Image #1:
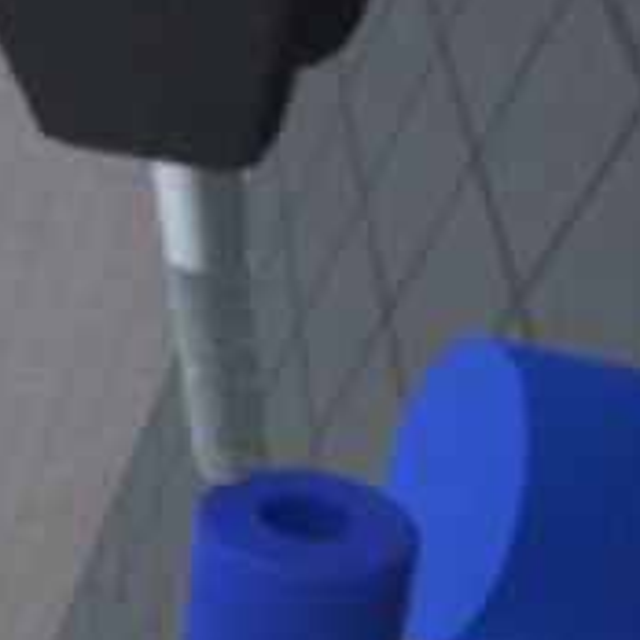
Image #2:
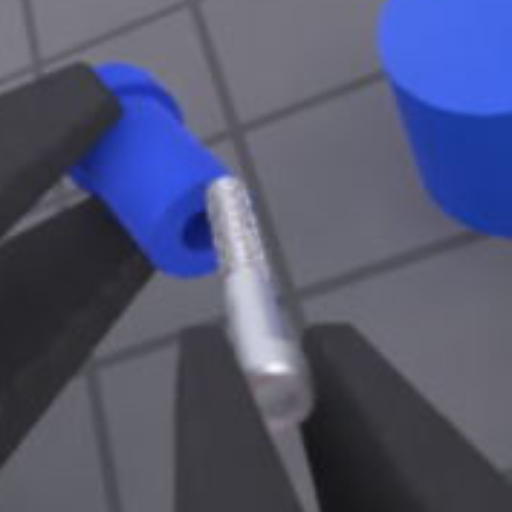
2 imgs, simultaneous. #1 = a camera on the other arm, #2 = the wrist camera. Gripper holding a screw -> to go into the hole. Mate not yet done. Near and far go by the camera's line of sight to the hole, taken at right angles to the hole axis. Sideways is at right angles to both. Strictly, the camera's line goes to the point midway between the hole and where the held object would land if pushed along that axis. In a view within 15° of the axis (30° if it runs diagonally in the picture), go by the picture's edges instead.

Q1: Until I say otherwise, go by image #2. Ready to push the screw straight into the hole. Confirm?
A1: No. Swing the screw's back end 16.5° to the right and 15.2° further from the camera, pivoting on its leading end. Move the screw 3.9 mm to the left and 3.0 mm further from the camera. Then guide it straight in.
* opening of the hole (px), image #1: (306, 515)
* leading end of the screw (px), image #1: (232, 457)
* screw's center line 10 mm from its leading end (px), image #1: (215, 319)
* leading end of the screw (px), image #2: (226, 194)
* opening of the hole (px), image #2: (203, 230)
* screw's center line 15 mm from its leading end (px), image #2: (247, 290)
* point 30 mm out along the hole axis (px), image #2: (396, 447)
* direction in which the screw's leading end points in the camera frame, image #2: [0.05, -0.43, 0.90]
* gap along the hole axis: 1.6 mm
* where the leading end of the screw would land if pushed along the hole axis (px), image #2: (217, 186)
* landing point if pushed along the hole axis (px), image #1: (230, 483)

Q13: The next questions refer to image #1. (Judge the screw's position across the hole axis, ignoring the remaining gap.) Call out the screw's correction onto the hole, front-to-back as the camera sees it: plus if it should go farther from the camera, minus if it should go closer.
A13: -2.6 mm

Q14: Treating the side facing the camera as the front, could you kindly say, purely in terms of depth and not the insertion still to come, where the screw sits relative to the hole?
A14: Behind it

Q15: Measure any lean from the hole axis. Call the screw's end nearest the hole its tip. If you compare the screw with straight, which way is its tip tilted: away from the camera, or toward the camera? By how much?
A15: Away from the camera, 21.0 degrees

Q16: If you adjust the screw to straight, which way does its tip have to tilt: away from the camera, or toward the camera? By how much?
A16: Toward the camera, 21.0 degrees
